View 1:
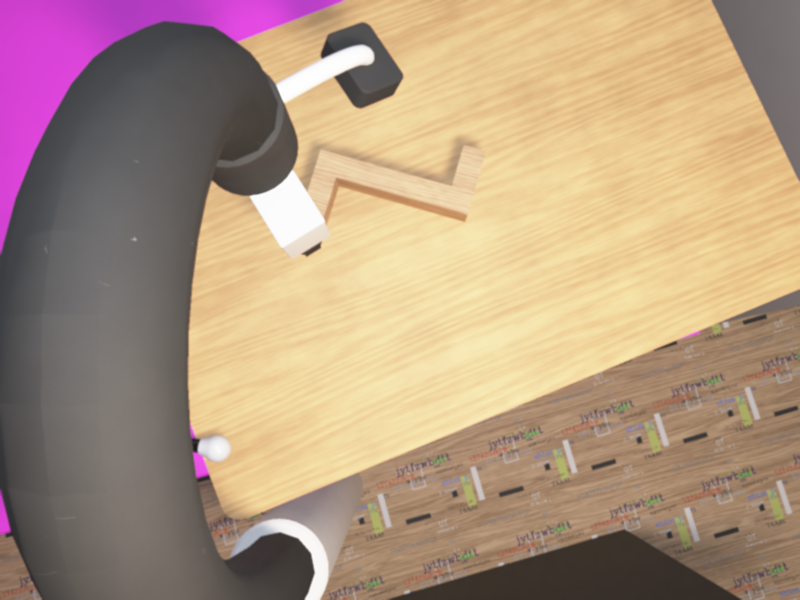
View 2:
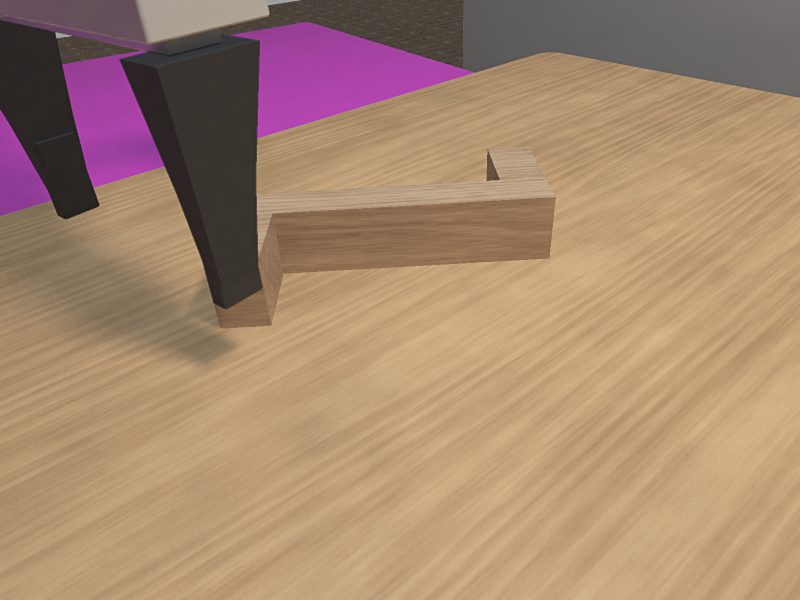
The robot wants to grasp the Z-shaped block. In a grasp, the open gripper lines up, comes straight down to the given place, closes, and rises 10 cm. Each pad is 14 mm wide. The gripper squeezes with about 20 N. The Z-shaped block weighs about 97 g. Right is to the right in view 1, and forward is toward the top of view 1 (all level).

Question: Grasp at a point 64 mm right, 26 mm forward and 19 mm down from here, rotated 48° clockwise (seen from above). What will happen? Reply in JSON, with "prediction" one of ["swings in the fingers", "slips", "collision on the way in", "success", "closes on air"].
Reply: {"prediction": "success"}
